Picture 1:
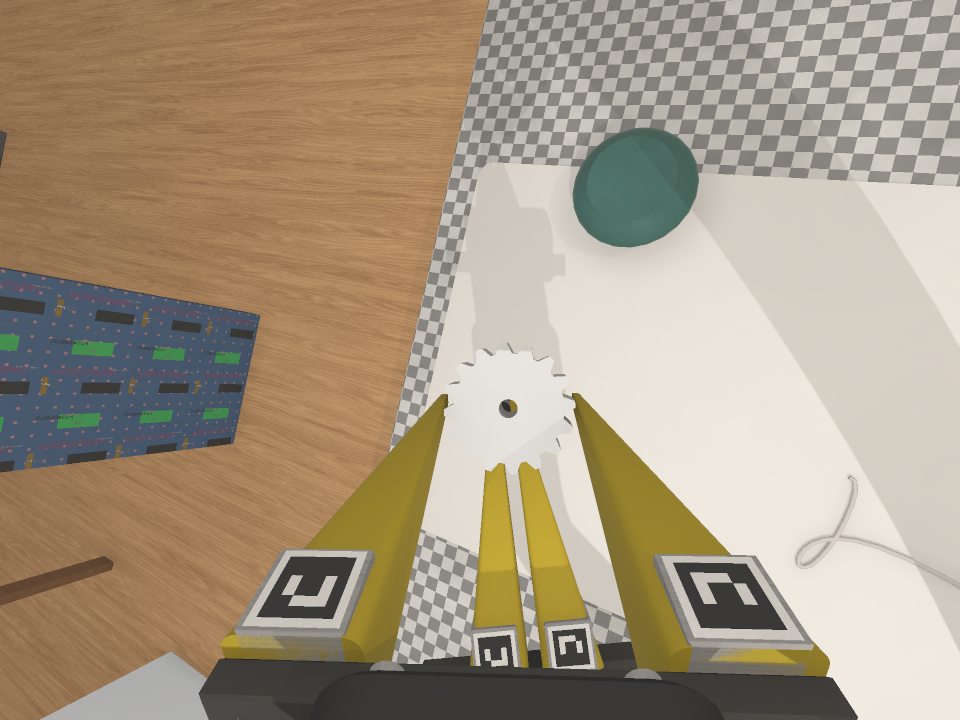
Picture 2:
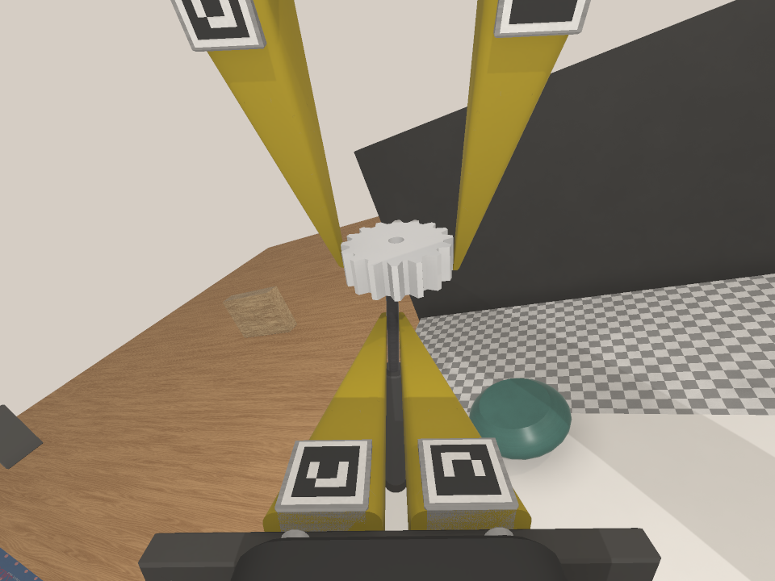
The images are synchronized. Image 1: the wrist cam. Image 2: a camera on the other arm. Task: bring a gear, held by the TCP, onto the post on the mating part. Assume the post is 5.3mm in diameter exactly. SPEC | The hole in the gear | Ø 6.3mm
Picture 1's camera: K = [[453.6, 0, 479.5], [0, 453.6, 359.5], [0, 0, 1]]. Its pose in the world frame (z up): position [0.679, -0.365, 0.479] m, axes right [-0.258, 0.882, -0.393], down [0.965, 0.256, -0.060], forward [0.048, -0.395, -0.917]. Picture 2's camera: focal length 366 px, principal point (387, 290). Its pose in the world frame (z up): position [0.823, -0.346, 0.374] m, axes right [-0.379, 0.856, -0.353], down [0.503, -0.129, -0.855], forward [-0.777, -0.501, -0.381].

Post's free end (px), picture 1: (503, 408)
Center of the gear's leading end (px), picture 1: (510, 403)
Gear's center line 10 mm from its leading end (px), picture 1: (508, 407)
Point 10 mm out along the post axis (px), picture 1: (502, 409)
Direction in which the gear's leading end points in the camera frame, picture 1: [0.12, -0.02, 0.99]
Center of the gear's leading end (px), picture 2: (398, 272)
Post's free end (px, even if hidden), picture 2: (391, 279)
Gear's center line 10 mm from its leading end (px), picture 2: (397, 250)
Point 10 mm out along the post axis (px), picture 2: (391, 256)
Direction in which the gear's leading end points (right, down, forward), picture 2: [0.09, 0.85, 0.52]
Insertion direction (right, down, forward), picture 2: [0.02, 0.90, 0.44]
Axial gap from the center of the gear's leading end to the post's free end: 0.26 cm
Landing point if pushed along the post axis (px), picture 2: (398, 277)
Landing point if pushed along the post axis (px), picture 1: (510, 403)

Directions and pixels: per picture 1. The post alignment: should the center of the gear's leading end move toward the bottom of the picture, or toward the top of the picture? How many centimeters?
Down, 0.20 cm

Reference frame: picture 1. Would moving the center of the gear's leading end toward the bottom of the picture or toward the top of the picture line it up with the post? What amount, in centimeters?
Down, 0.20 cm

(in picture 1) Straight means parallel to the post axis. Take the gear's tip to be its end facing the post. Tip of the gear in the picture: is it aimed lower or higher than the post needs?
higher

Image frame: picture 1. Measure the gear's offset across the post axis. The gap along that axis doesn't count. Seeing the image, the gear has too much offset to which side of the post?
The right

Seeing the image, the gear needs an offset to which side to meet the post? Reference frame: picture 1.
The left

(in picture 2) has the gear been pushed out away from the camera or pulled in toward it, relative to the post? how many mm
pushed out away from the camera, 1.7 mm

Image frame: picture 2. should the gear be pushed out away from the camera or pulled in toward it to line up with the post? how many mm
pulled in toward the camera, 1.7 mm

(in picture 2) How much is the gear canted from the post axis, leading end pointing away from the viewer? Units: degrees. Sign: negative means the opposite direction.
5

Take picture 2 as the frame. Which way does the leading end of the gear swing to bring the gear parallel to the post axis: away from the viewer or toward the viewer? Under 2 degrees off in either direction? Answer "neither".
Toward
